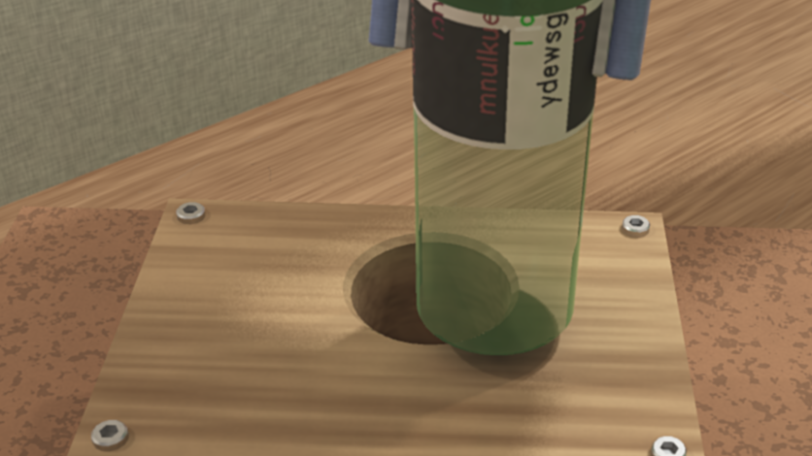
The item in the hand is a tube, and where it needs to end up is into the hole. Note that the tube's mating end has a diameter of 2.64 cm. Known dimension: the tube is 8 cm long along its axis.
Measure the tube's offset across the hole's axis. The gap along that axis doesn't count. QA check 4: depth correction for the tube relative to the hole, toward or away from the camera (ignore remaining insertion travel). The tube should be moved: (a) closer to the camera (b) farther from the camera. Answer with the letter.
b
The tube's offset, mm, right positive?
11 mm
